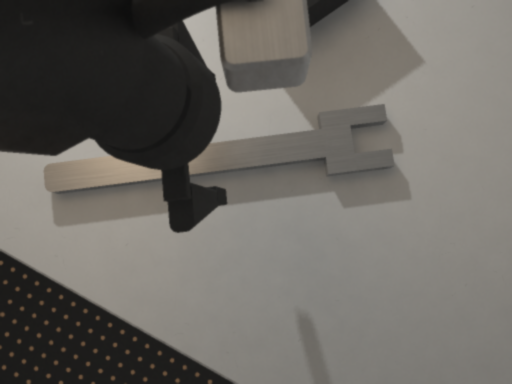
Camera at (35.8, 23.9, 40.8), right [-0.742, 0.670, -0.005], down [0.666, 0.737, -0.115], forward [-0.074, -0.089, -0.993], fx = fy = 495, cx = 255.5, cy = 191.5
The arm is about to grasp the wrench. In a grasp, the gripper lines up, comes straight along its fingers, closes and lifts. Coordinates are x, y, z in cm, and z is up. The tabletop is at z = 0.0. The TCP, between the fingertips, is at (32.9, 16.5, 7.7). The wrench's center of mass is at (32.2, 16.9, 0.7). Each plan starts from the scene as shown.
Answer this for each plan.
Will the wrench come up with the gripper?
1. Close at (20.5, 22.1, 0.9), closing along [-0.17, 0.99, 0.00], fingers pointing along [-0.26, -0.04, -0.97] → No
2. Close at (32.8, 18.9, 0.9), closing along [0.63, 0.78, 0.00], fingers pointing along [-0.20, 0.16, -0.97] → Yes
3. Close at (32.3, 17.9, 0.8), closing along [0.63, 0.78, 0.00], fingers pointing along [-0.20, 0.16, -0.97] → Yes
